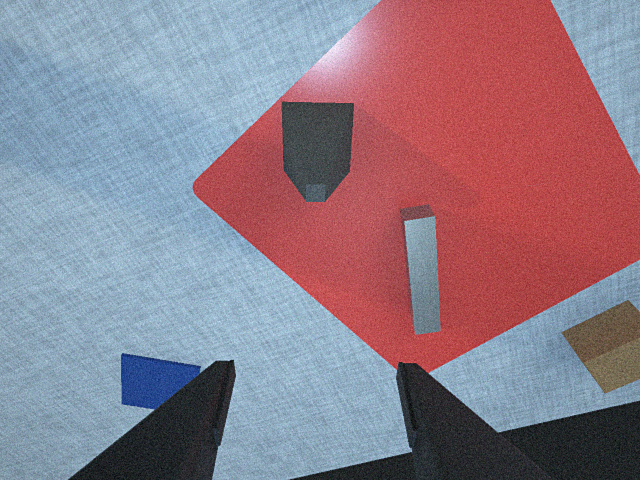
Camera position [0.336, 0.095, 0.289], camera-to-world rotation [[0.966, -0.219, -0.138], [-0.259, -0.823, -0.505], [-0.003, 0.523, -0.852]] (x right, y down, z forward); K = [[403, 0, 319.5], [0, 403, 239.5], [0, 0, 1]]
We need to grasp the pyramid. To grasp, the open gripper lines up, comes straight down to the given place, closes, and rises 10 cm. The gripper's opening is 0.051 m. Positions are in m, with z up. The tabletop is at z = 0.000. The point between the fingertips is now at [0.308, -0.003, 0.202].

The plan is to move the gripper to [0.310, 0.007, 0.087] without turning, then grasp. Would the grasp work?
Yes.

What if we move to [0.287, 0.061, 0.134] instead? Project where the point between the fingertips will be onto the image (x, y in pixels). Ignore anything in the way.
[220, 128]

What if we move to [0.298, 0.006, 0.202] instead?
[276, 357]

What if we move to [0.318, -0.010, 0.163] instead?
[344, 300]

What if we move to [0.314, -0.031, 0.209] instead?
[354, 438]
